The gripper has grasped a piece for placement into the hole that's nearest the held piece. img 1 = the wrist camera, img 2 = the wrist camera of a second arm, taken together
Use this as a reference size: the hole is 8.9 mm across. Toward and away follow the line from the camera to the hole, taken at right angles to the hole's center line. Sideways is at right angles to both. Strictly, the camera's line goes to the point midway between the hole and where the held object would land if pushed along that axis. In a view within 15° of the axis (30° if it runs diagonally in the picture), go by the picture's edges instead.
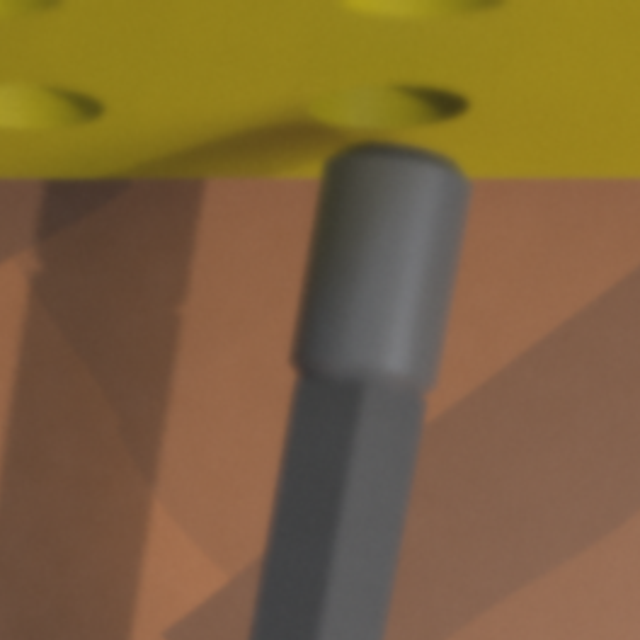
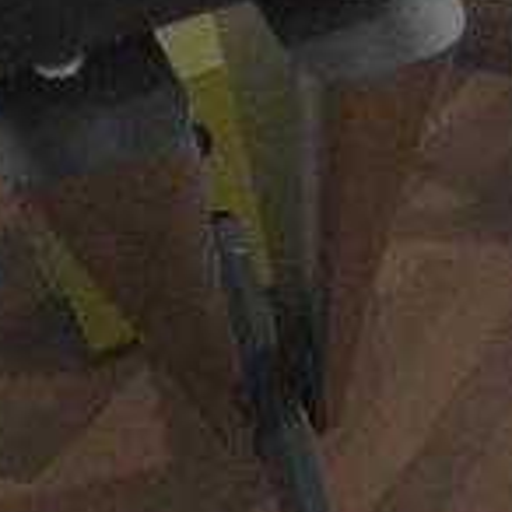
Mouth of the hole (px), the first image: x=389, y=107
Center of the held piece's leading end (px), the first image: x=401, y=158
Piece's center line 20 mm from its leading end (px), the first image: x=336, y=516
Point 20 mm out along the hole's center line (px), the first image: x=386, y=472
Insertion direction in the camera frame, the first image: [0.00, -1.00, -0.07]
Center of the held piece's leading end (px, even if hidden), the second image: x=225, y=234
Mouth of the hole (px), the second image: x=218, y=230
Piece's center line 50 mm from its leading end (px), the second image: x=268, y=383
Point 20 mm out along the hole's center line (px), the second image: x=250, y=277
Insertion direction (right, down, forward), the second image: [-0.49, -0.51, 0.70]
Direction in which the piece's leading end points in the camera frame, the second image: [-0.34, -0.58, 0.74]
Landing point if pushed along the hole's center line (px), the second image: x=221, y=228
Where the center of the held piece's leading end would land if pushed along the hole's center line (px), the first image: x=401, y=106
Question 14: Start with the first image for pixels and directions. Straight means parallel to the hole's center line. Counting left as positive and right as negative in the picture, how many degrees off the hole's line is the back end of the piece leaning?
10°
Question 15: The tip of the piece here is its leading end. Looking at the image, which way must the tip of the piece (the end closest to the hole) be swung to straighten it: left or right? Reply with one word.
left
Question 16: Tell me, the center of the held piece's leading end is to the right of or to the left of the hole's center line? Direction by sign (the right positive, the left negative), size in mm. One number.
0.7
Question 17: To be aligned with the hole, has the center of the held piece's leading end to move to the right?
No
